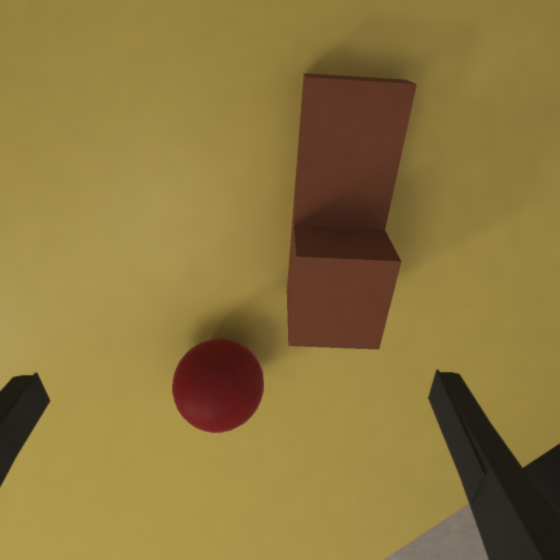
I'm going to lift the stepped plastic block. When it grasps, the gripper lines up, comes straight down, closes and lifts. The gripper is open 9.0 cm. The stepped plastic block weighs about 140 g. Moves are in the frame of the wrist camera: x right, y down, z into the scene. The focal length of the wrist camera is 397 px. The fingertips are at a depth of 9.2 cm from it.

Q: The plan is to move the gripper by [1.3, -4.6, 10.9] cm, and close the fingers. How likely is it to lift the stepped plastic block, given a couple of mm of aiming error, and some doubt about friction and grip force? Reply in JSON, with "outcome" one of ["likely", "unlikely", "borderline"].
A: {"outcome": "unlikely"}
